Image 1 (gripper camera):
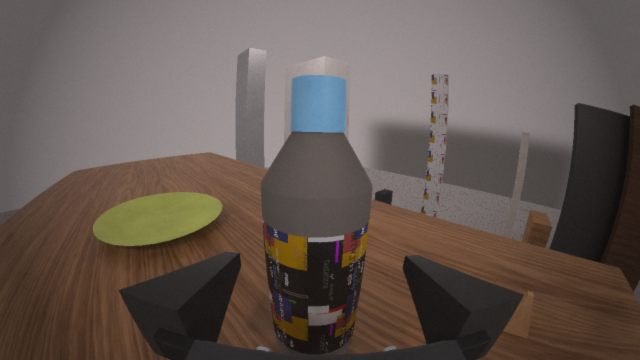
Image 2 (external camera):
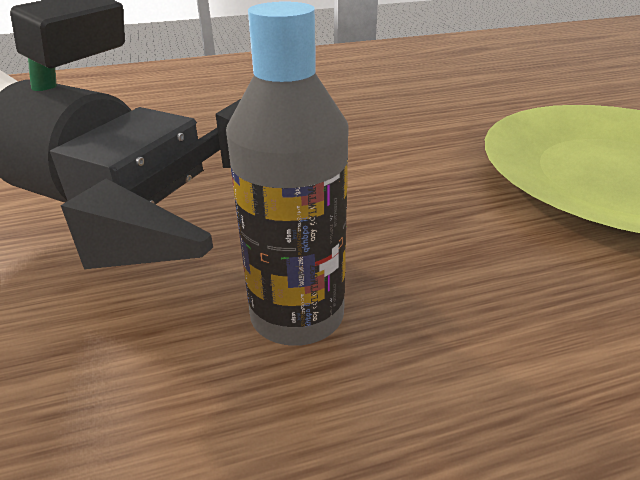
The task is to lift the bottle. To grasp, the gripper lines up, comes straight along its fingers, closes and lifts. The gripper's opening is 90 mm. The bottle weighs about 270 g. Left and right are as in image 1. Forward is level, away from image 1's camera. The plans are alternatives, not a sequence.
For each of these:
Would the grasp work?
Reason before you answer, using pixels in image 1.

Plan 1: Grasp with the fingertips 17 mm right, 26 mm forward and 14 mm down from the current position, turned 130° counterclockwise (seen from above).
Open fingertips: [306, 234] and [405, 289]
Their height above the table: 67 mm
Way in: clear.
The fingers overlap it by 6 mm from their tips.
They meet a corner or a slope.
That's too steep for friction to hold.
Answer: No.

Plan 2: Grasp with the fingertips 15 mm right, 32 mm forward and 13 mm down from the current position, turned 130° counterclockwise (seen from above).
Open fingertips: [304, 230] and [399, 283]
Their height above the table: 68 mm
Way in: clear.
The fingers overlap it by 4 mm from their tips.
They meet a corner or a slope.
That's too steep for friction to hold.
Answer: No.

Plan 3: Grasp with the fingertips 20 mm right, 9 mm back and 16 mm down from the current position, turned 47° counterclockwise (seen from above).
Open fingertips: [297, 344] and [396, 261]
Their height above the table: 65 mm
Way in: clear.
Between the pads: nothing. They close 5 mm short of it.
Answer: No.

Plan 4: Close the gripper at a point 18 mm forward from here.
Open fingertips: [249, 243] and [394, 246]
Their height above the table: 81 mm
Way in: clear.
The fingers overlap it by 32 mm from their tips.
Width at the pads: 58 mm
Once gripped, the pads press on it head-on.
Weight: about 270 g
Center of mass: [315, 261]
The pads can hold that.
Answer: Yes.

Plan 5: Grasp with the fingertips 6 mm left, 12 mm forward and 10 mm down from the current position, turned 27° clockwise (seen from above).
Open fingertips: [255, 246] and [387, 286]
Their height above the table: 71 mm
Way in: clear.
The fingers overlap it by 26 mm from their tips.
Width at the pads: 57 mm
Once gripped, the pads press on it about 5° from head-on.
Weight: about 270 g
Center of mass: [315, 261]
The pads can hold that.
Answer: Yes.

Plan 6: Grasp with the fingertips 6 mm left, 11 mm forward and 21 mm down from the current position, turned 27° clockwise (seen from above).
Open fingertips: [255, 259] and [382, 301]
Their height above the table: 61 mm
Way in: clear.
The fingers overlap it by 25 mm from their tips.
Width at the pads: 57 mm
Once gripped, the pads press on it about 5° from head-on.
Weight: about 270 g
Center of mass: [315, 261]
The pads can hold that.
Answer: Yes.

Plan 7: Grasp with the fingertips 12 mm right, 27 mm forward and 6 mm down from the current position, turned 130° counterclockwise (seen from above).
Open fingertips: [300, 225] and [398, 278]
Their height above the table: 75 mm
Way in: clear.
The fingers overlap it by 9 mm from their tips.
They meet a corner or a slope.
That's too steep for friction to hold.
Answer: No.

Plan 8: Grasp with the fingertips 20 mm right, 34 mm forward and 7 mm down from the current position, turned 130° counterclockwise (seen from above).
Open fingertips: [310, 222] and [408, 271]
Their height above the table: 74 mm
Way in: clear.
Between the pads: nothing. They close 2 mm short of it.
Answer: No.
